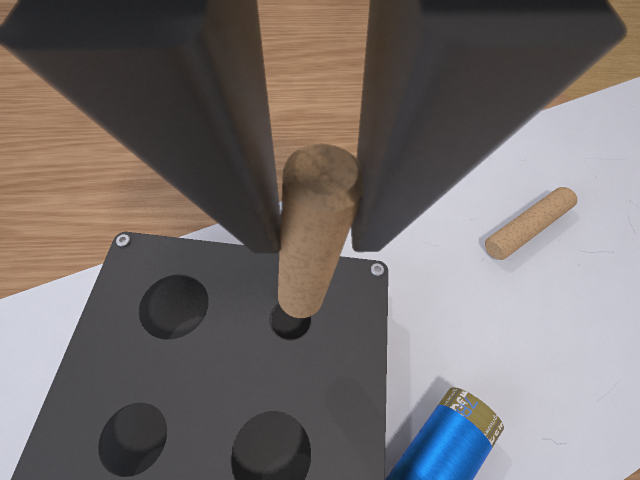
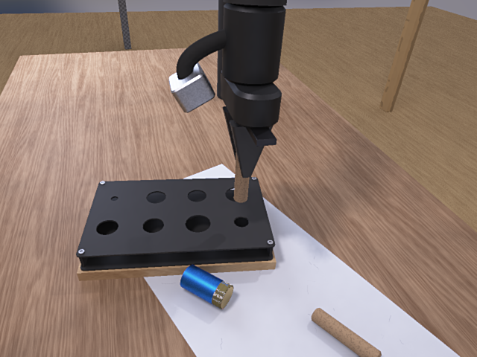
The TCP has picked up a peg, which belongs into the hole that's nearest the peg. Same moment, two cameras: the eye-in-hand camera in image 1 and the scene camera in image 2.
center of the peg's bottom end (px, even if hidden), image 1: [300, 297]
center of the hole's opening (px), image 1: [291, 319]
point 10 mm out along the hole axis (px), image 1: [290, 311]
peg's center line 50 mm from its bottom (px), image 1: [315, 222]
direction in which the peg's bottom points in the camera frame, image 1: [-0.11, 0.46, 0.88]
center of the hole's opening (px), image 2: [241, 221]
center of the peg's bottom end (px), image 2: [240, 199]
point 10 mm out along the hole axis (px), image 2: [241, 215]
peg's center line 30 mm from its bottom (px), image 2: [241, 178]
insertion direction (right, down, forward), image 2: [-0.05, 0.80, 0.59]
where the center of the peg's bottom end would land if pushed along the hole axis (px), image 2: [238, 224]
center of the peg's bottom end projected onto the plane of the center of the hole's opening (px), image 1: [300, 328]
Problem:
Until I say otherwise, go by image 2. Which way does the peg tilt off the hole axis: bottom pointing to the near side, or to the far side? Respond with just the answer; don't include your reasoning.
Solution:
far side
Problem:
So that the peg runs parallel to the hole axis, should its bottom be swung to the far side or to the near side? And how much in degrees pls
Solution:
near side, 3.9 degrees
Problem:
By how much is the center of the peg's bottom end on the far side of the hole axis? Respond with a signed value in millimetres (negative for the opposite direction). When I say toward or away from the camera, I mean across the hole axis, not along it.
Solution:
-5
